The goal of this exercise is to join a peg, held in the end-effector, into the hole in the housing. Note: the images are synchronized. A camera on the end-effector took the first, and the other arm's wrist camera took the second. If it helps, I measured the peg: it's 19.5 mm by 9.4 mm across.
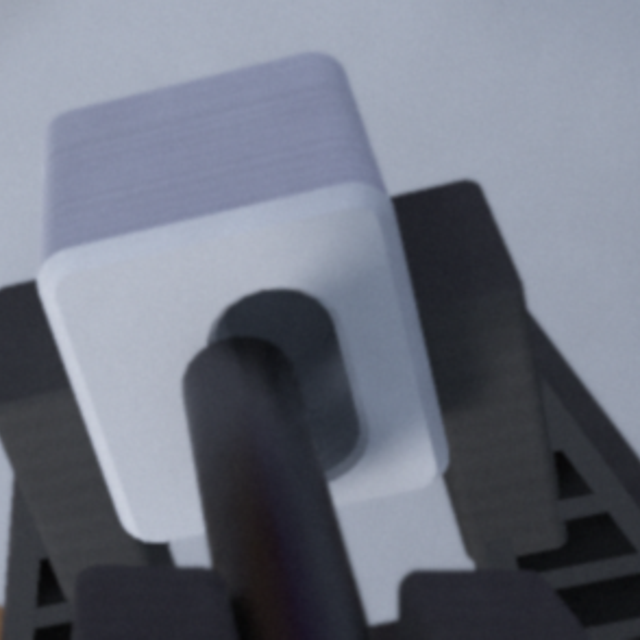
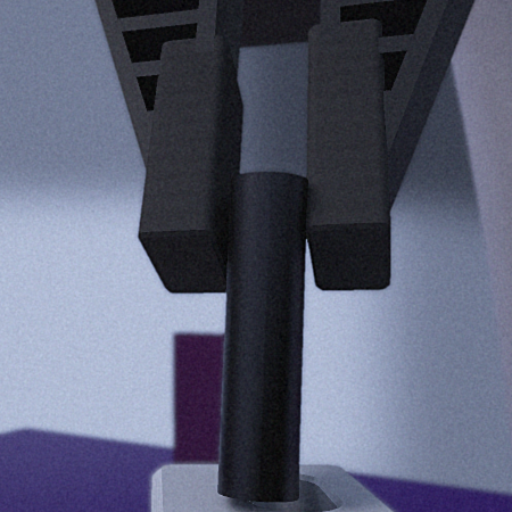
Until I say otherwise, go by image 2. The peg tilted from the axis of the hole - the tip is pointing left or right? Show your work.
Tip at (256, 488)
30 mm back along its center line: (265, 246)
If it were straight, that would be at (254, 244)
The difference has a component of 10.7 px right
At about 7.99 px/mm, that's 10.7 / 7.99 = 1.3 mm
Its tail end leans asin(1.3 / 30) = 2° that way, so its tip points left
Answer: left
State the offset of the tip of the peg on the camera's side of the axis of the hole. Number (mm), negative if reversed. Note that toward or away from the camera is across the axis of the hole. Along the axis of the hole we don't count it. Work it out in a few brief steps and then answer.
Image 2: tip at (256, 488), hole at (288, 490)
Image 1: tip at (247, 436), hole at (289, 391)
Let g be the gap along the axis, d the offset away from image 2's camera, and s the offset to the right in image 2
s ≈ -3.8 mm
In image 2 it looks 0.1 mm out along the axis: 0.97 g + 0.22 d = 0.1
In image 1 it looks 3.0 mm out along the axis: 0.65 g - 0.76 d + 0.07 s = 3.0
Solving: g = 0.9 mm, d = -3.5 mm
Answer: 3.5
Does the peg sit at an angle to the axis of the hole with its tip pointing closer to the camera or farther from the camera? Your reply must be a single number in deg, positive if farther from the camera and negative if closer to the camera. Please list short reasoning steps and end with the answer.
If it were straight, the peg would be seen about 77° from end-on
It's seen about 82° from end-on
Its tail end leans 82 - 77 = 5° farther from the camera, so its tip points closer to the camera
Answer: -5
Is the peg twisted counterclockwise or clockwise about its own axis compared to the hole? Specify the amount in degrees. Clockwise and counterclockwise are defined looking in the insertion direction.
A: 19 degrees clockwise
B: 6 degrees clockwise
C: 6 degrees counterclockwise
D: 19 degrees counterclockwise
B
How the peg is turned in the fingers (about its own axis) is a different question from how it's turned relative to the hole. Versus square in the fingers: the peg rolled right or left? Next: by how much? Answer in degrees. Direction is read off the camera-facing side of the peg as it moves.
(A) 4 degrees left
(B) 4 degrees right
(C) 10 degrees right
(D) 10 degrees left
C
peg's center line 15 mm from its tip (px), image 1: (276, 564)
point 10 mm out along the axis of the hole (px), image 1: (306, 479)
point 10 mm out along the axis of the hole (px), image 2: (287, 410)
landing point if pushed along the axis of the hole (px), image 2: (256, 495)
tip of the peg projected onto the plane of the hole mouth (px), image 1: (245, 428)
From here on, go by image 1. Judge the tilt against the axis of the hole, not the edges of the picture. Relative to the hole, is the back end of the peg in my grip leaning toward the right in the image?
Yes
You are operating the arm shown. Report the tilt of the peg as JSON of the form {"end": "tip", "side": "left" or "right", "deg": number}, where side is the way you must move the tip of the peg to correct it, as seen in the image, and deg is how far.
{"end": "tip", "side": "right", "deg": 3}
